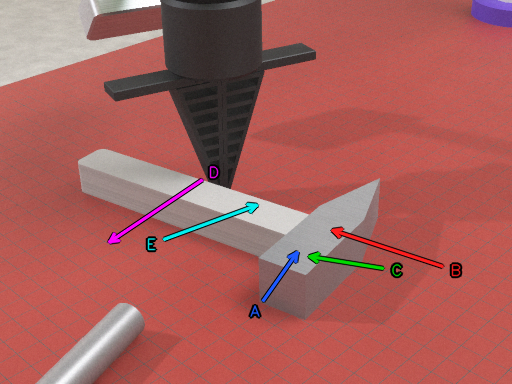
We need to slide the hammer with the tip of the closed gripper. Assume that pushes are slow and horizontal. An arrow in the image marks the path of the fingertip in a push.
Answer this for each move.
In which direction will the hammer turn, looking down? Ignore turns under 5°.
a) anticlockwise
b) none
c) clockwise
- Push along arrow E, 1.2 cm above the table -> c
